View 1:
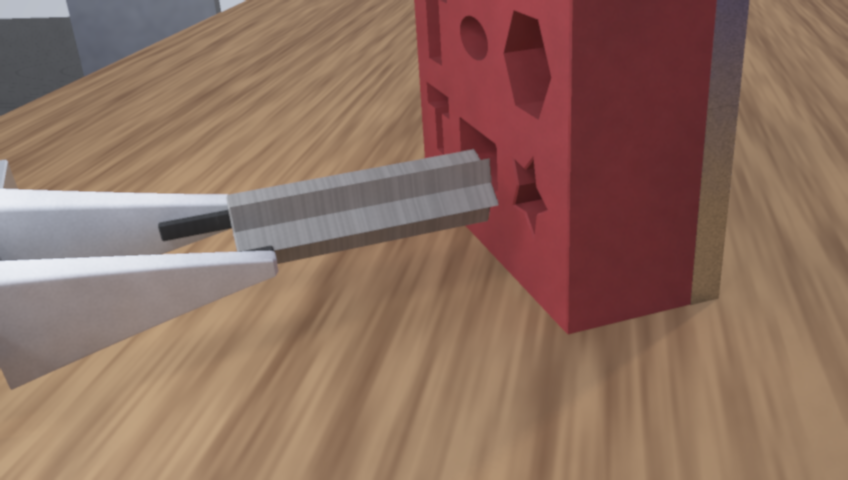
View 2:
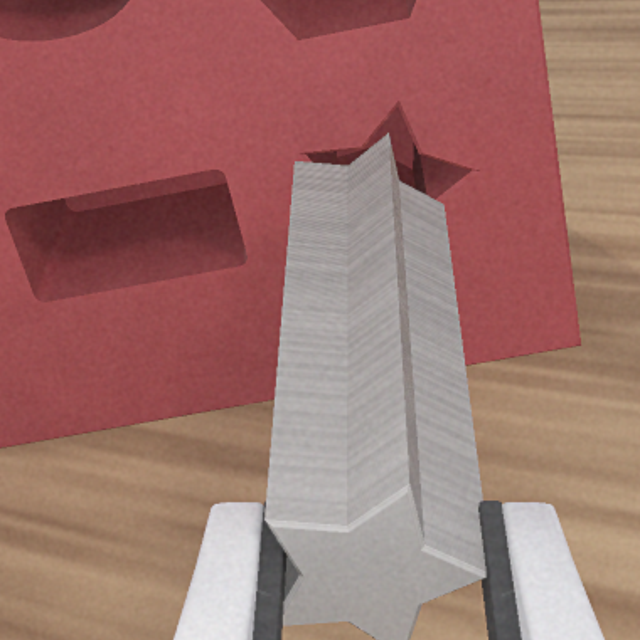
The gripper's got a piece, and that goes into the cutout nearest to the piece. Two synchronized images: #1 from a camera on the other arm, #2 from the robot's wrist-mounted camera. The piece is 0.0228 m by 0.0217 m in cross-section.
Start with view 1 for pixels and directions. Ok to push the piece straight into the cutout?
No. Swing the piece's rear end 2° nearer to the camera, pivoting on its tip. Turn it 11° anticlockwise, as seen from its rear end. Shift the piece 5 mm toward the bottom of the picture and 1 mm nearer to the camera. Then push it straight in.
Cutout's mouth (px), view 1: [527, 194]
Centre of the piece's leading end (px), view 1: [485, 184]
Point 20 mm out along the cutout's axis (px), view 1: [467, 205]
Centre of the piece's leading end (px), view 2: [362, 203]
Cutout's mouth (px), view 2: [386, 188]
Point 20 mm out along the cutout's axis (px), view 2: [392, 249]
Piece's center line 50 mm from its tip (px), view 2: [365, 406]
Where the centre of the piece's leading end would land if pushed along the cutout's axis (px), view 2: [359, 167]
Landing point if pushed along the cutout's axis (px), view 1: [522, 177]
